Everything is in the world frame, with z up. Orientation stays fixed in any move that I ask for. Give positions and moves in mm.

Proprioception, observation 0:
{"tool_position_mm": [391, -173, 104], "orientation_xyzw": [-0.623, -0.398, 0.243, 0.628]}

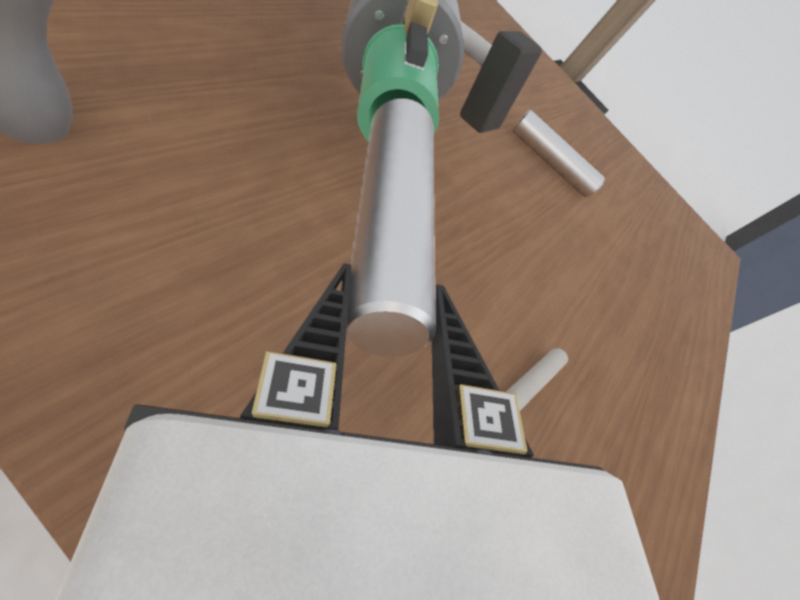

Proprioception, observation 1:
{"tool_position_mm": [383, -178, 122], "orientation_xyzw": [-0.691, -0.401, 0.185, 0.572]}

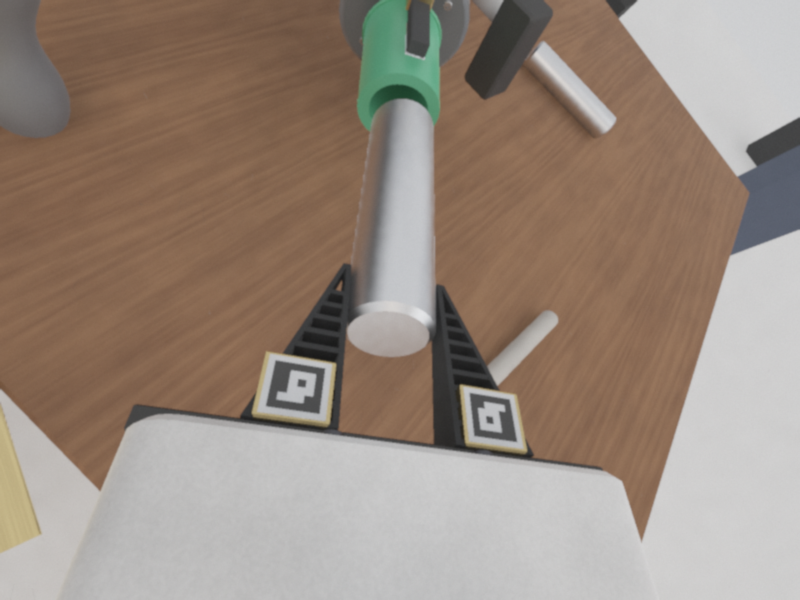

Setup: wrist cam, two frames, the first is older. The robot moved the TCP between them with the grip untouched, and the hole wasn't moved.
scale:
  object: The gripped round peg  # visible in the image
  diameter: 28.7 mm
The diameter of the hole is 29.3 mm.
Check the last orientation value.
[-0.691, -0.401, 0.185, 0.572]
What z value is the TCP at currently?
122 mm
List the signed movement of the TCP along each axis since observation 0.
[-8, -5, 18]
